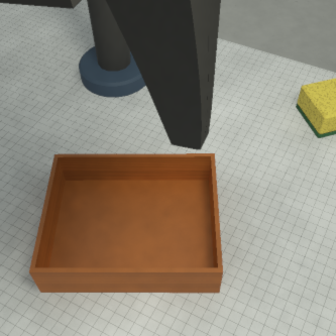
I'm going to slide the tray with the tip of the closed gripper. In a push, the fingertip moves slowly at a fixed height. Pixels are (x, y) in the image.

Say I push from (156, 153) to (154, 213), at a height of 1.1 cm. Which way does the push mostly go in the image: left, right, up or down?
down

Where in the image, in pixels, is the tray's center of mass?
(132, 223)

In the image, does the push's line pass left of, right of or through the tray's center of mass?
Right of it

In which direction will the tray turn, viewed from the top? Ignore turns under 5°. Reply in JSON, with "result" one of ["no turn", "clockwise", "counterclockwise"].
{"result": "clockwise"}
